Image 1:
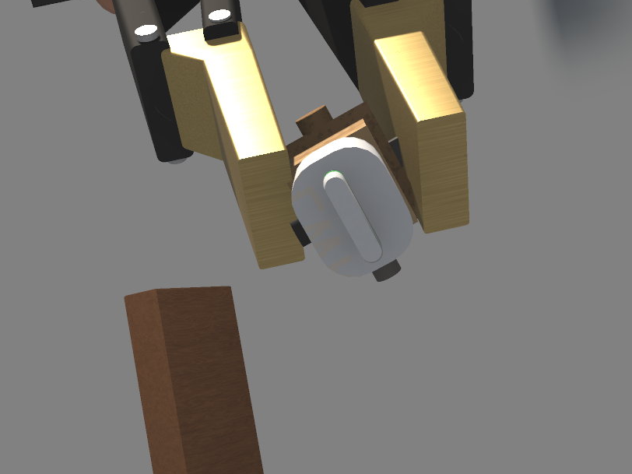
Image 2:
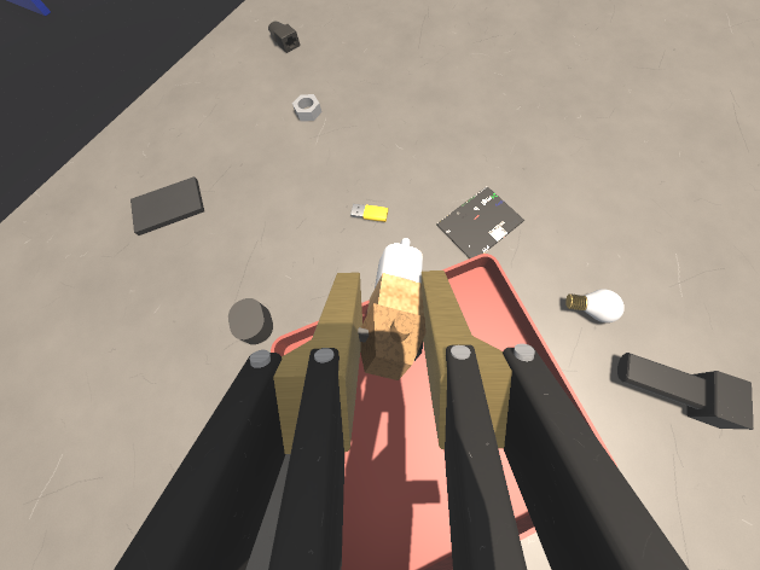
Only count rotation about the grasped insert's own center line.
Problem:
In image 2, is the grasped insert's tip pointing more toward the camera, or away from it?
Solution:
Away
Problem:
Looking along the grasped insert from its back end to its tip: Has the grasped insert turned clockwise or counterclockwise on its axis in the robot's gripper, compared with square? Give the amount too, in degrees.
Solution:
Clockwise, 18°
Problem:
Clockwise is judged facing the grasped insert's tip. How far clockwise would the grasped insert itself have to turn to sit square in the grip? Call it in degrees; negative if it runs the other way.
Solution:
18
